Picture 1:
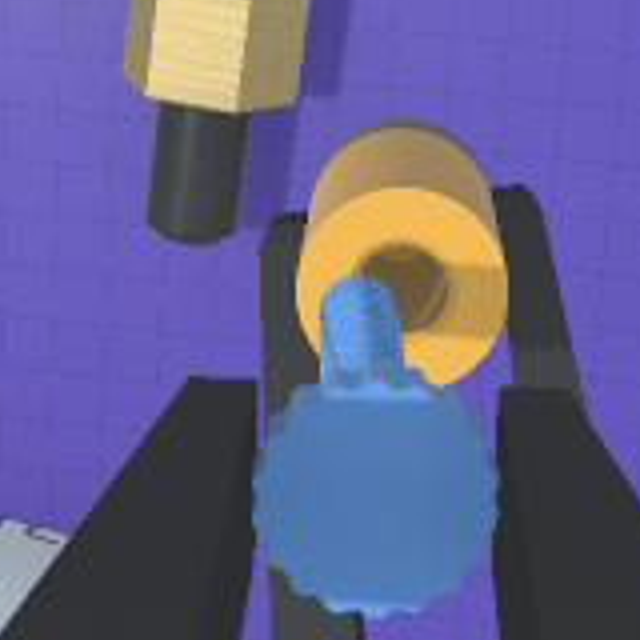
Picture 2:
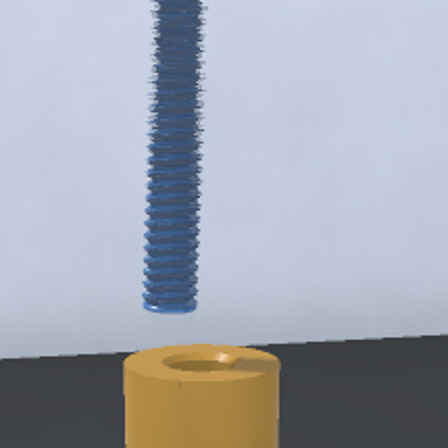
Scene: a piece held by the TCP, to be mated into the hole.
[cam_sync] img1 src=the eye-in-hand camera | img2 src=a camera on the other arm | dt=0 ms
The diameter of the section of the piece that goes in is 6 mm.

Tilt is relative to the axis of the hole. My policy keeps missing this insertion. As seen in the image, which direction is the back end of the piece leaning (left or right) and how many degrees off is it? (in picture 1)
Right, 2.5 degrees
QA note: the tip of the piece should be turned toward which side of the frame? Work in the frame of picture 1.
Right
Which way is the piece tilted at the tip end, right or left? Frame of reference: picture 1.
Left
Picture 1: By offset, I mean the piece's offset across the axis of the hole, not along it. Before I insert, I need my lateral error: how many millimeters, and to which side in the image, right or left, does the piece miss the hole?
3 mm, left
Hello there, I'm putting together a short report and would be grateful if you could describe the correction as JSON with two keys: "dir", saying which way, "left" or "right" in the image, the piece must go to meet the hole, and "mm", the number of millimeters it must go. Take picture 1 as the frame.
{"dir": "right", "mm": 3}
